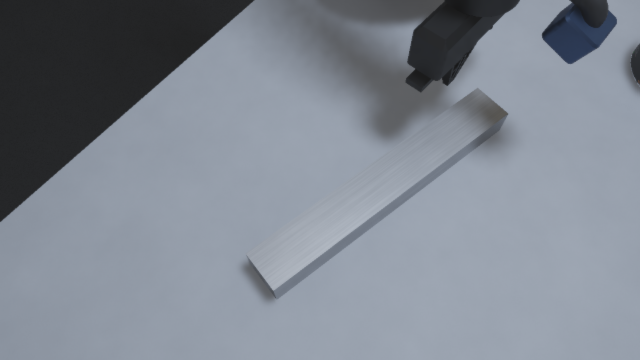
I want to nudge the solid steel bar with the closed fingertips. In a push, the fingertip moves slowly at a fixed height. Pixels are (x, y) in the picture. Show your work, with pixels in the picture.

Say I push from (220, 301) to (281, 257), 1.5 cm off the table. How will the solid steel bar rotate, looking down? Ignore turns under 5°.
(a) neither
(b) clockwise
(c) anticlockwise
Center of mass: (384, 186)
The line of the push goes through the center of mass.
That leaves almost no lever to turn it.
Answer: a
